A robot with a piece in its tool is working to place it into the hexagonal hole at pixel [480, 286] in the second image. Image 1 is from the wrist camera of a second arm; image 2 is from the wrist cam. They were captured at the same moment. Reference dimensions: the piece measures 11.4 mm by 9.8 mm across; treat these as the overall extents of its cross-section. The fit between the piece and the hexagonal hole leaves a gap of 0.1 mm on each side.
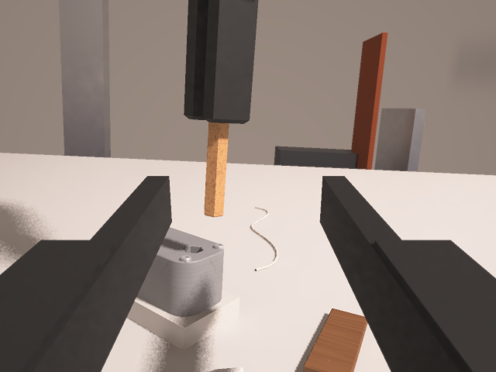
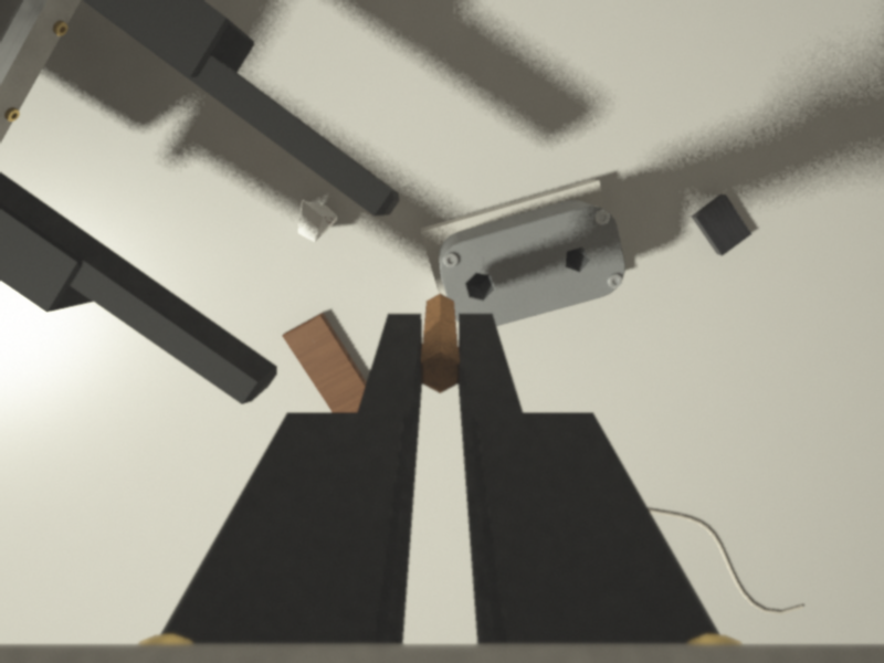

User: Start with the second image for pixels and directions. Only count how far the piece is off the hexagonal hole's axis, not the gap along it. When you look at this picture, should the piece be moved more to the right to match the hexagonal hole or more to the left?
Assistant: right

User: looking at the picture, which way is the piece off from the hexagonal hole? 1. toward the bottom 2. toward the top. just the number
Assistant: 1

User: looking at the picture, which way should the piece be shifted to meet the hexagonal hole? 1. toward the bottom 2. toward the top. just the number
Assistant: 2

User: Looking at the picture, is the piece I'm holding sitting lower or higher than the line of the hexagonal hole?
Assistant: lower

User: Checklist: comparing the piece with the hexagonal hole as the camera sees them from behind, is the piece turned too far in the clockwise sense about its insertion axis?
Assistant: Yes
